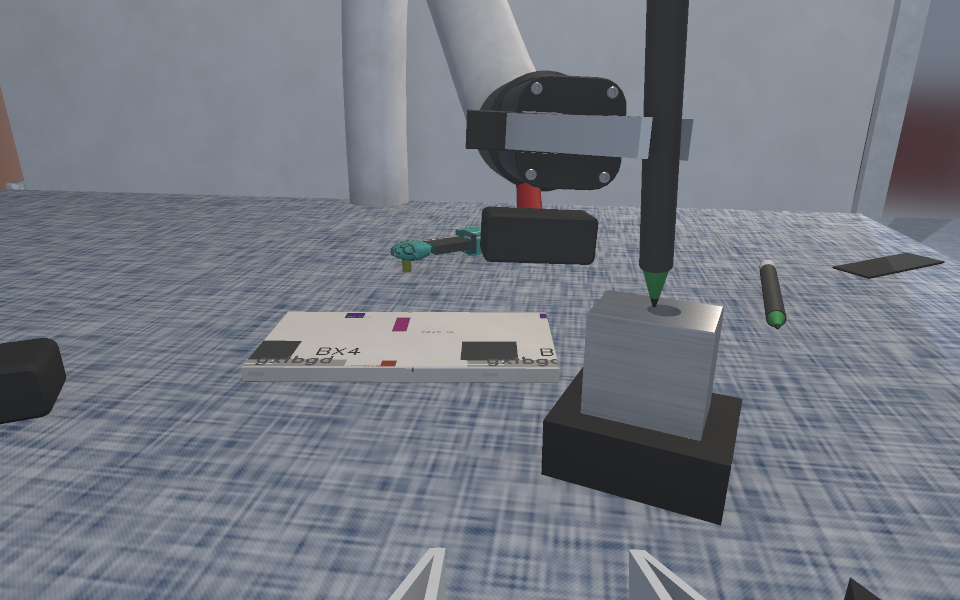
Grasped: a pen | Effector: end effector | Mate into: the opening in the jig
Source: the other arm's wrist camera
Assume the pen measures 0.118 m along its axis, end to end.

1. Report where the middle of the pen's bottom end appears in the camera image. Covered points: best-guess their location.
[654, 306]

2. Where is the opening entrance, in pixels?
[664, 310]

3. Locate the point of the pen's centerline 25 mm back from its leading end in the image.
[657, 235]

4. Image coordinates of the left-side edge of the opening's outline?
[646, 308]

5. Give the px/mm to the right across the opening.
3.3

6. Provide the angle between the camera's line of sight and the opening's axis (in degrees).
70

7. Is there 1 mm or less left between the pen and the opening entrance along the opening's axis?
yes

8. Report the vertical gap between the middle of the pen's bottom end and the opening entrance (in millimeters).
0.7

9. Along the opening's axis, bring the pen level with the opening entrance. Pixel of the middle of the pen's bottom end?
[654, 308]

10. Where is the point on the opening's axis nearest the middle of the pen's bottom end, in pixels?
[664, 308]

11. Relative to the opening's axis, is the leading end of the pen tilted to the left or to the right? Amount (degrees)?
3° right

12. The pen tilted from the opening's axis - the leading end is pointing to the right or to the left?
right

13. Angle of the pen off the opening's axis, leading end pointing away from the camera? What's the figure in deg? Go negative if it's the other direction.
12

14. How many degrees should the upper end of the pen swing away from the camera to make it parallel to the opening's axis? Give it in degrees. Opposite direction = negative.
12

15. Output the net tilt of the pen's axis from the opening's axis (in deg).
12
